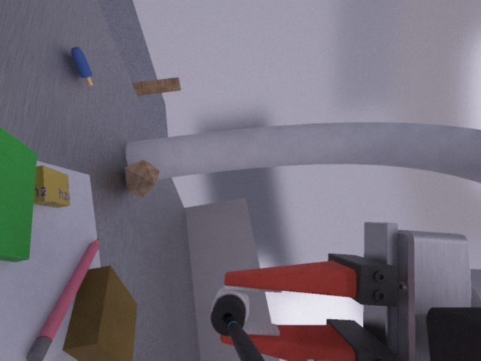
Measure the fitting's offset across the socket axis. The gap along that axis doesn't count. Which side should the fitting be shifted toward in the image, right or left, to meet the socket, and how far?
Left, 1.3 mm
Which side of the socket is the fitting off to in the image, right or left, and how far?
Right, 1.3 mm
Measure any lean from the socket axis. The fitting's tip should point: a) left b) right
b
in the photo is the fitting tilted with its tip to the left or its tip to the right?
left
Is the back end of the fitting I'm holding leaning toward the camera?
Yes.
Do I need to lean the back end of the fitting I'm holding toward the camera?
No.
